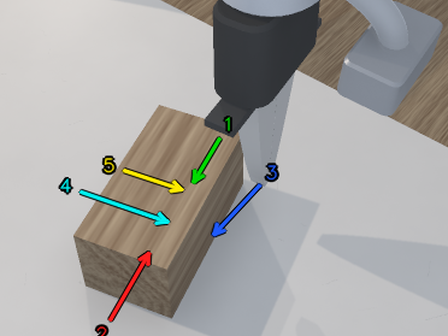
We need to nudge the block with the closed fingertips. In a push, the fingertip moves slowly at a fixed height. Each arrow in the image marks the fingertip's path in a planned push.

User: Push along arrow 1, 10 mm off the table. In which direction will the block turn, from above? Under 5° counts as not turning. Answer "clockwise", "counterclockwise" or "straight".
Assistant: straight
